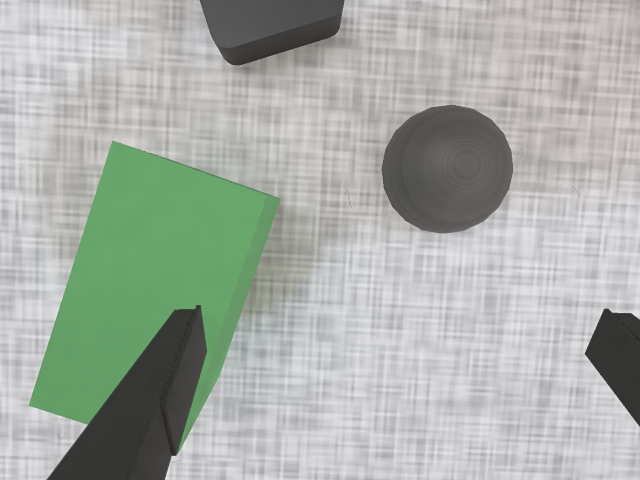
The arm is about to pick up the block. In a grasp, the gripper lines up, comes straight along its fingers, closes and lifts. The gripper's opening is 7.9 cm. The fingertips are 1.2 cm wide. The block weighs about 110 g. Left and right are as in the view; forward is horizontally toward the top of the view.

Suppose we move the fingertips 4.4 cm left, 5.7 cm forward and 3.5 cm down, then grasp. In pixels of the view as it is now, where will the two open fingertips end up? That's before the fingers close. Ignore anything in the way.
(63, 81) and (359, 88)

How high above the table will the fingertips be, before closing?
3.2 cm

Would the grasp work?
No
